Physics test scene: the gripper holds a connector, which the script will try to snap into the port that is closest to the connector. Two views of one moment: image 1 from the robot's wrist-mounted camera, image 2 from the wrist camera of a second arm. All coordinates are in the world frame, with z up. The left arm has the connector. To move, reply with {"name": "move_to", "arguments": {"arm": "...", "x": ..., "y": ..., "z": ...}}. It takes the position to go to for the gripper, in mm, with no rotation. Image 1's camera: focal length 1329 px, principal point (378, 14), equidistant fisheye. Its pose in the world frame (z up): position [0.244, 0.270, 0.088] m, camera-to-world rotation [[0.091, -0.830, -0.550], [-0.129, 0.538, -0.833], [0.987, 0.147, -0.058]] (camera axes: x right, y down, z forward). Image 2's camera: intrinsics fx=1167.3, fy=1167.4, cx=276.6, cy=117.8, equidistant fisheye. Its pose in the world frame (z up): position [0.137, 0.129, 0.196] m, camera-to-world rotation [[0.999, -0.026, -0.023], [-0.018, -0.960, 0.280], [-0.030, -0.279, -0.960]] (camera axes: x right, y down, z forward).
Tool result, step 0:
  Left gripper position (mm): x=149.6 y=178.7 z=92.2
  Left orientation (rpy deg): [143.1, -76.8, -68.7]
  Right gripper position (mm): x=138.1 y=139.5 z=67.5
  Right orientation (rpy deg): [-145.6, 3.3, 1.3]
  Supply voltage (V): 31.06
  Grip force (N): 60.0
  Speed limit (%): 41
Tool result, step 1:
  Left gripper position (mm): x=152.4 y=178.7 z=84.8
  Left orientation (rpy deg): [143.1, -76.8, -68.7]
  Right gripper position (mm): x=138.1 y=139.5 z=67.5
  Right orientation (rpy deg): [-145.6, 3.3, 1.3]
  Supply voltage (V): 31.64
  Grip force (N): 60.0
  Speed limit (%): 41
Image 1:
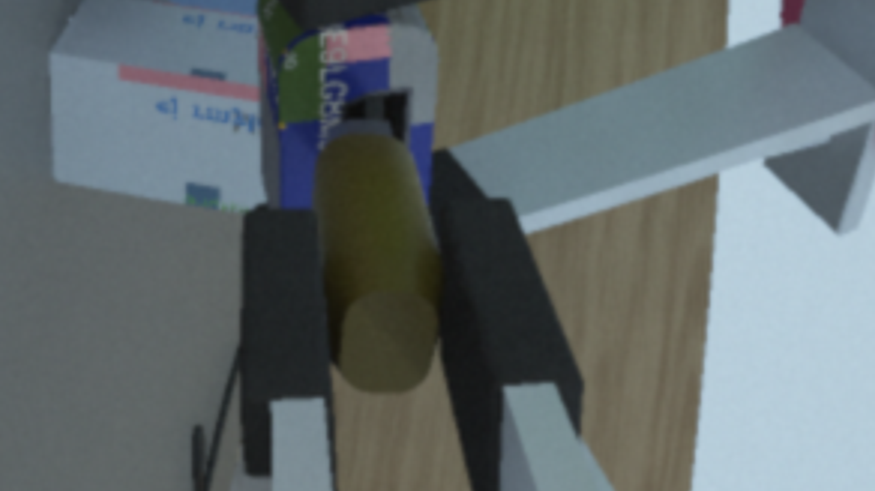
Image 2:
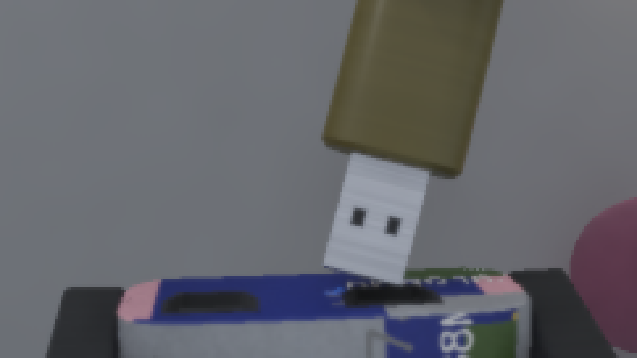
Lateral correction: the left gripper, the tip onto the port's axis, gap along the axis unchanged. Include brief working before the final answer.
Now at x=152.4 y=178.7 z=84.8
Move by x=2.8 y=-0.9 z=2.5
x: 152.4 + 2.8 = 155.2
y: 178.7 - 0.9 = 177.8
z: 84.8 + 2.5 = 87.3
Final answer: {"name": "move_to", "arguments": {"arm": "left", "x": 155.2, "y": 177.8, "z": 87.3}}
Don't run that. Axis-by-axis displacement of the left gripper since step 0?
x=2.8 y=0.0 z=-7.4
